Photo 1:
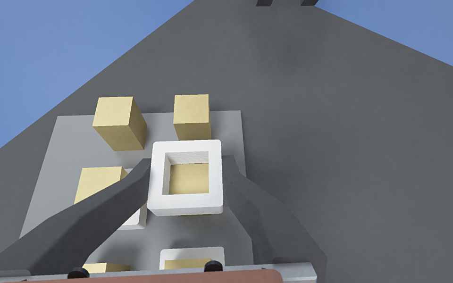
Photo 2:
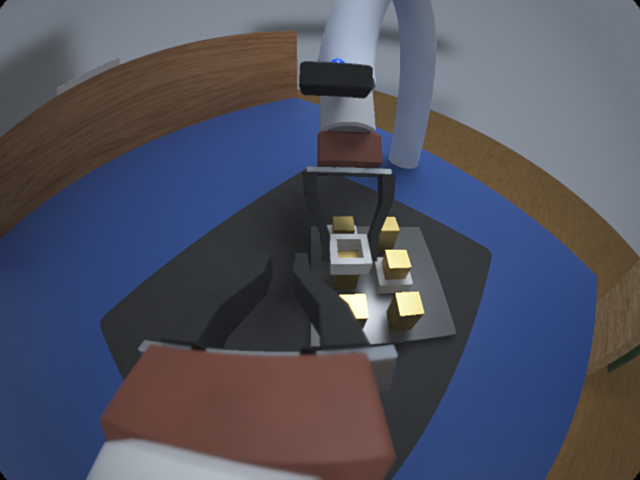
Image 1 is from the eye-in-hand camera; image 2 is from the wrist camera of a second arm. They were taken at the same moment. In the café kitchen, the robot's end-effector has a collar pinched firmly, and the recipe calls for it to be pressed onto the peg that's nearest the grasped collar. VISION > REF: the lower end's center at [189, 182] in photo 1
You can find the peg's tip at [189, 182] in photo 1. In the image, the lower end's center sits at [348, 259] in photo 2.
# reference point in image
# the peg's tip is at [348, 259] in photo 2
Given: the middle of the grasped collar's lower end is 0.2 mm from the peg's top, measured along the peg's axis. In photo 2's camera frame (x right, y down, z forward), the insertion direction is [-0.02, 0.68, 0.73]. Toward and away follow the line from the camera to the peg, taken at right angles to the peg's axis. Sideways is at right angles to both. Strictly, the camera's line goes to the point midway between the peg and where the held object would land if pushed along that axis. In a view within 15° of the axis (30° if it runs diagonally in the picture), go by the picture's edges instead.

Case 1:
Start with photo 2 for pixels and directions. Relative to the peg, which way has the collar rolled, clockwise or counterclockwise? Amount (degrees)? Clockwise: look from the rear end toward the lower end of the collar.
0.0 deg
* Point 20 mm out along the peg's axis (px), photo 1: [185, 170]
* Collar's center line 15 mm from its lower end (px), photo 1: [186, 173]
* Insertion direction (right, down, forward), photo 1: [-0.01, 0.46, 0.89]
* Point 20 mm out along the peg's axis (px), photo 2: [350, 246]
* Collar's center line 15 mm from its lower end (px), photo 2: [349, 249]
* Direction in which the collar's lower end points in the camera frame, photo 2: [-0.02, 0.69, 0.73]
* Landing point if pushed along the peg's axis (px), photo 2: [348, 259]
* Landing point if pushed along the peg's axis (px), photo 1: [189, 182]
